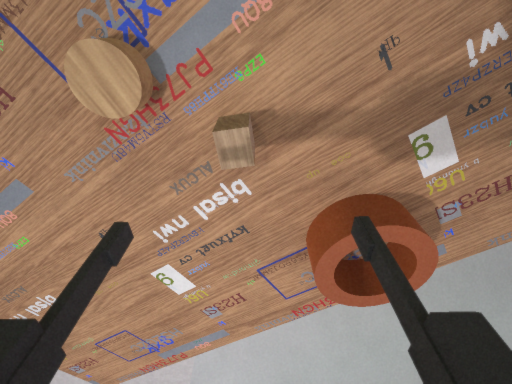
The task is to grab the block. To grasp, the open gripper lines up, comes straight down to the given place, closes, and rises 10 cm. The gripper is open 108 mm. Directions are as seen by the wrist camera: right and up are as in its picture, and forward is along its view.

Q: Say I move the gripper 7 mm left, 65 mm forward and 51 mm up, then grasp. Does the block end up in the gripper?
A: Yes
